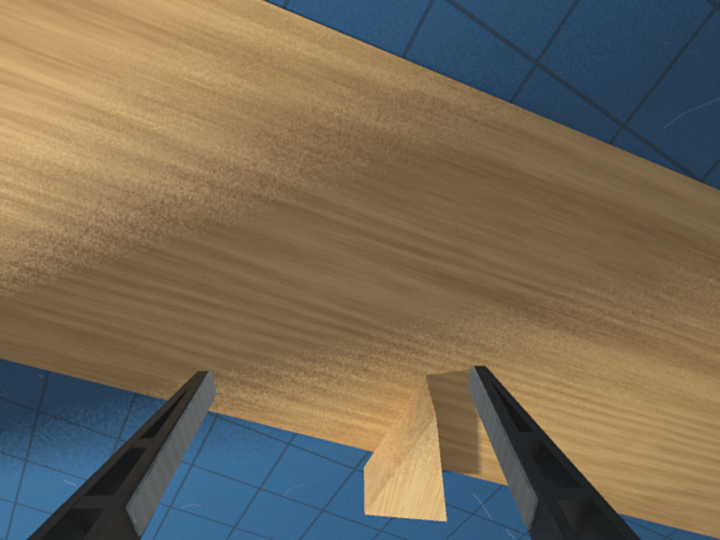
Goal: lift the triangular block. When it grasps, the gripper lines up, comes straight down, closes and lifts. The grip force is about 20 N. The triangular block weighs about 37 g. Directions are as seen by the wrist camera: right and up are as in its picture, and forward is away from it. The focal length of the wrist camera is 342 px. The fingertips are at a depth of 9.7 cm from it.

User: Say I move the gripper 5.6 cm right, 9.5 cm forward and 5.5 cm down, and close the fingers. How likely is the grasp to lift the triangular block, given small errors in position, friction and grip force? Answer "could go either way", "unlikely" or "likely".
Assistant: likely

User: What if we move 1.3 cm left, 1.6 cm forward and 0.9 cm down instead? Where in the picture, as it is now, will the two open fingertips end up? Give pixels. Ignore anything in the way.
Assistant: (194, 394) and (413, 390)

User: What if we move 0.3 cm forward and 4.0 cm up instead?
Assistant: (218, 242) and (466, 237)
